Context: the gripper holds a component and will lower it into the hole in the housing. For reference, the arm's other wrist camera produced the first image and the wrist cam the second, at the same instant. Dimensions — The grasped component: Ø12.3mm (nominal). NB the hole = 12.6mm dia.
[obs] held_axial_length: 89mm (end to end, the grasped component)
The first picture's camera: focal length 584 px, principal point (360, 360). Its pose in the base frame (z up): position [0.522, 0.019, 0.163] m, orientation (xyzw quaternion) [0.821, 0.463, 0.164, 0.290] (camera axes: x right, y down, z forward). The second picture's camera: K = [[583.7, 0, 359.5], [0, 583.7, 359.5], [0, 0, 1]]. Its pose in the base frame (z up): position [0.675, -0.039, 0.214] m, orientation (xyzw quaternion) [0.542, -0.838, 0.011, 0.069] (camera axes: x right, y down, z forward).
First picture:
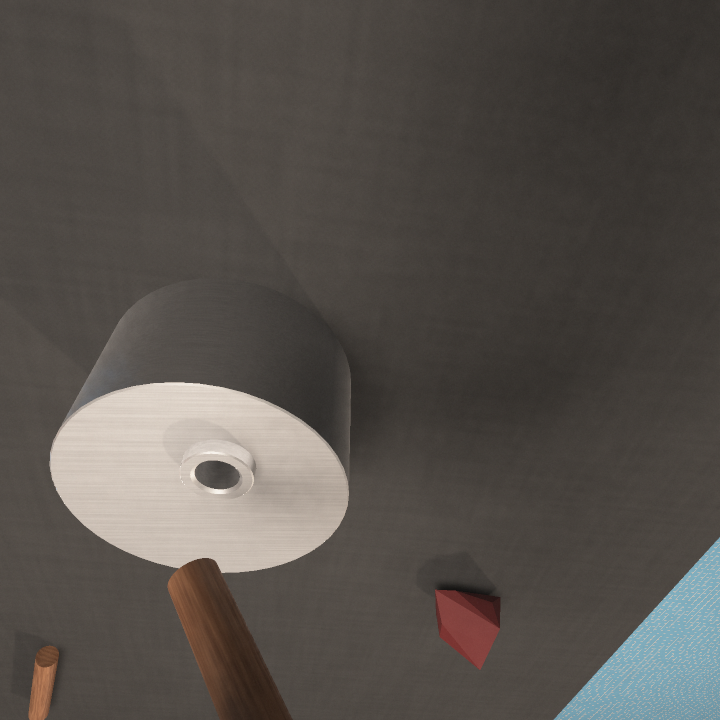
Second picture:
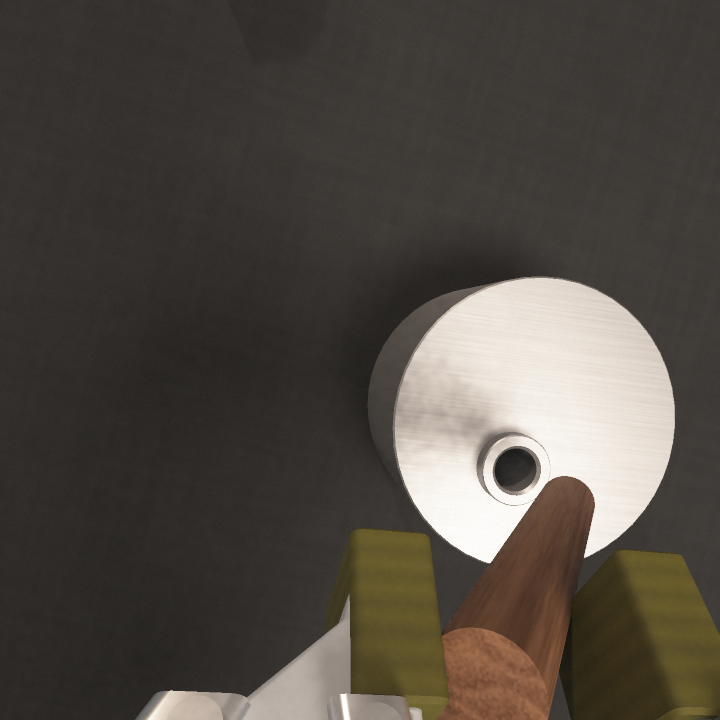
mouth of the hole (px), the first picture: (216, 477)
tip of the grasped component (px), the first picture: (193, 576)
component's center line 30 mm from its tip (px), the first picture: (243, 690)
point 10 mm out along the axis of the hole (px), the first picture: (209, 507)
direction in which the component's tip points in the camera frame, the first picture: [-0.53, -0.53, 0.66]
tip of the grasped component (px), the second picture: (566, 502)
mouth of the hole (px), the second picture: (516, 470)
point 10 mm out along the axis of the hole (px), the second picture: (531, 479)
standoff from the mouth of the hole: 30.2 mm
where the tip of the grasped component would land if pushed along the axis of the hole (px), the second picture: (516, 470)
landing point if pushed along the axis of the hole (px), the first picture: (217, 477)

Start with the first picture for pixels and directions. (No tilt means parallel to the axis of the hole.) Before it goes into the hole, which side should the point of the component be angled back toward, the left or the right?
It should be angled back toward the right.

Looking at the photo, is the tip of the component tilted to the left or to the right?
To the left.

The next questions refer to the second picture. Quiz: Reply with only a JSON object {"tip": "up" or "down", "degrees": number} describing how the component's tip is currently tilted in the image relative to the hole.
{"tip": "down", "degrees": 4}

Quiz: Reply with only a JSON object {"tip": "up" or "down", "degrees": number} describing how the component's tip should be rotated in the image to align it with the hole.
{"tip": "up", "degrees": 4}

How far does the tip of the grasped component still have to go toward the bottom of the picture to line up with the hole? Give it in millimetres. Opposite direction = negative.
0.0
